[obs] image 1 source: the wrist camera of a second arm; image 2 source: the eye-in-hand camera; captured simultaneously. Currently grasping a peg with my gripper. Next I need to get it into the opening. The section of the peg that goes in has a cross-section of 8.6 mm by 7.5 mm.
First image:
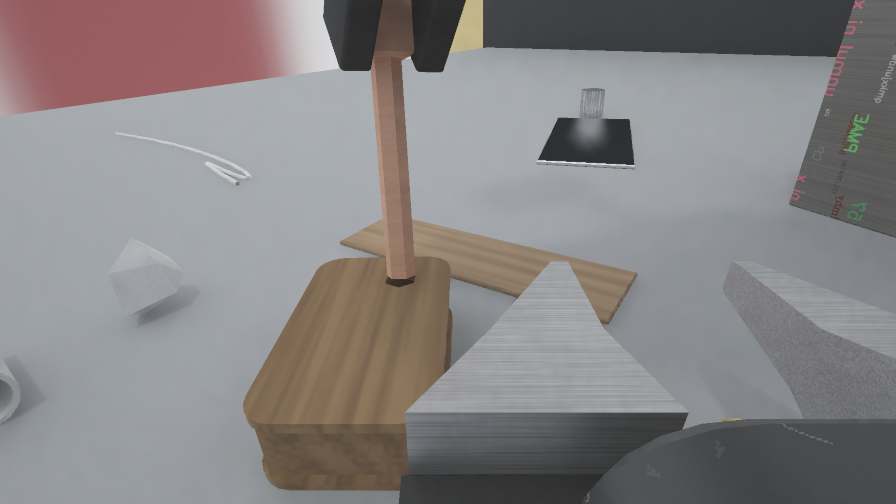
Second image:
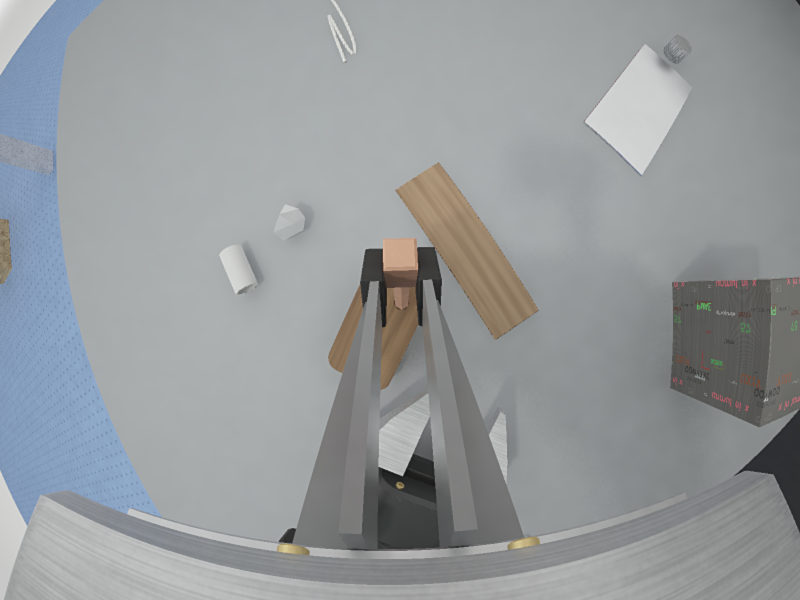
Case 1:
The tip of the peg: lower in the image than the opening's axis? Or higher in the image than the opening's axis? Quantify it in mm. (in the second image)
0 mm
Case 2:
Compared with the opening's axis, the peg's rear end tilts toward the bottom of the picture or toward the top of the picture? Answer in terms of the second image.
Up
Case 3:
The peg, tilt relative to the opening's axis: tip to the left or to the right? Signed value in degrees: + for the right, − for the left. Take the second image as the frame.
-5.1
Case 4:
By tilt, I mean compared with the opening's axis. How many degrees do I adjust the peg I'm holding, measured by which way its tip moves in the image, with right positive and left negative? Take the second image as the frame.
5.1°
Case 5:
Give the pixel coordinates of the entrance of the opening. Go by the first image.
[400, 278]
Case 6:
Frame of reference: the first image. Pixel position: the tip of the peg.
[401, 275]
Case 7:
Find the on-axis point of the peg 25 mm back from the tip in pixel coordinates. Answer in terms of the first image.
[395, 191]
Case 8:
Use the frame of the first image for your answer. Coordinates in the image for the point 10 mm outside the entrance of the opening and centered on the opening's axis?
[397, 249]
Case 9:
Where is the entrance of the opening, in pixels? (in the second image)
[401, 302]
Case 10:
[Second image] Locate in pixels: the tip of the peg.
[401, 302]
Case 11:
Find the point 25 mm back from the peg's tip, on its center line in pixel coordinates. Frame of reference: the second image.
[401, 293]
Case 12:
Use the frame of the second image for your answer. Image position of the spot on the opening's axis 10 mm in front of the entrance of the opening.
[399, 302]
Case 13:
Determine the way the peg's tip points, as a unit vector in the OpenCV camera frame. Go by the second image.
[0.01, 0.20, 0.98]
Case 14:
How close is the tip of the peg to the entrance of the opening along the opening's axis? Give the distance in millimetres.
1 mm
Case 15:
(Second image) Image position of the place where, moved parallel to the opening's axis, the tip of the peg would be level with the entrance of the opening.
[401, 302]
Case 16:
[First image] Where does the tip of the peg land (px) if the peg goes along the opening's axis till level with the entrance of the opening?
[401, 278]
